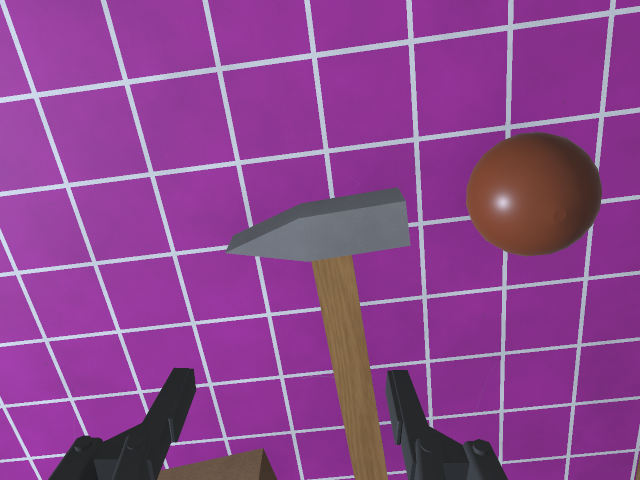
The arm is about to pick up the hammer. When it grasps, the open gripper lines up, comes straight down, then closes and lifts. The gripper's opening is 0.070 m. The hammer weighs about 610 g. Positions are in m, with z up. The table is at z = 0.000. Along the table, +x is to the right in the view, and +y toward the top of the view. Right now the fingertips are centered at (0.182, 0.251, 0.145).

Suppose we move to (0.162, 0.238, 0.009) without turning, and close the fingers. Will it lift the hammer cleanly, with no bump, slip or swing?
No

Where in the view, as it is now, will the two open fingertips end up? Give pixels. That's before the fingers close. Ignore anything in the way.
(218, 256) and (326, 257)

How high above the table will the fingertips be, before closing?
0.009 m

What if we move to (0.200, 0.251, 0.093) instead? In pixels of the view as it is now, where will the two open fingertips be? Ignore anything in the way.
(262, 306) and (410, 307)

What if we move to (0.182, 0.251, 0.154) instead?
(188, 396) and (389, 398)
